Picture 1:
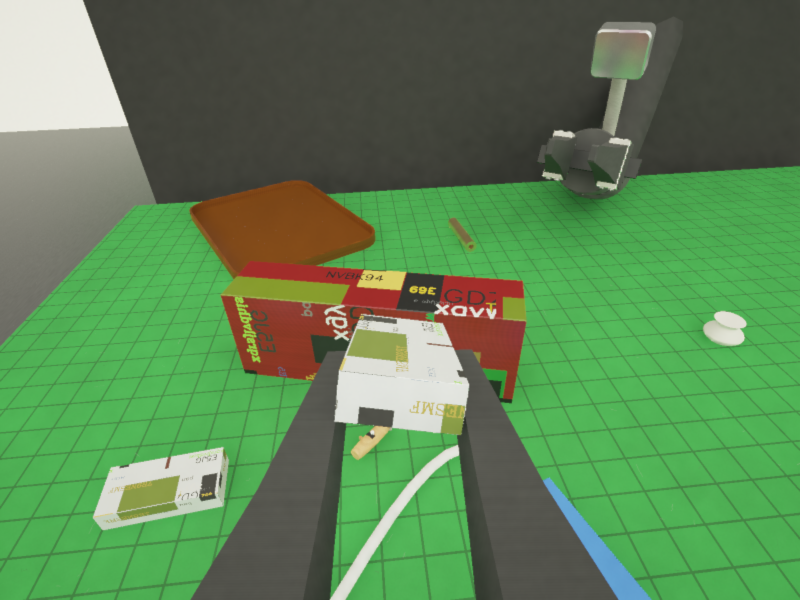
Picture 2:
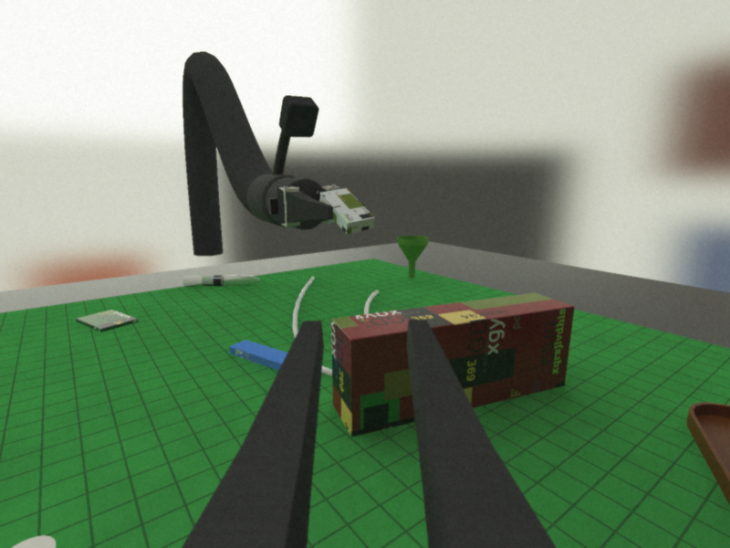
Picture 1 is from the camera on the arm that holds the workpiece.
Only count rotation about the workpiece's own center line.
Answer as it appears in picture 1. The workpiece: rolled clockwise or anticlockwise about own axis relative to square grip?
Clockwise

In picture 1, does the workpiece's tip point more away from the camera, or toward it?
Away

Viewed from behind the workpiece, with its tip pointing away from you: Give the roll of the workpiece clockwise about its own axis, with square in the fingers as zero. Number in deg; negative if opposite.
7

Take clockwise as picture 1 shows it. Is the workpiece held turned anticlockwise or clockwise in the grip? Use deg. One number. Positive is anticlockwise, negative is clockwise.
-7

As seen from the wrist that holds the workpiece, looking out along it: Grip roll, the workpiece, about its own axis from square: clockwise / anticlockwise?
Clockwise

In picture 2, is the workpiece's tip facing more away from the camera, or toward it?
Toward
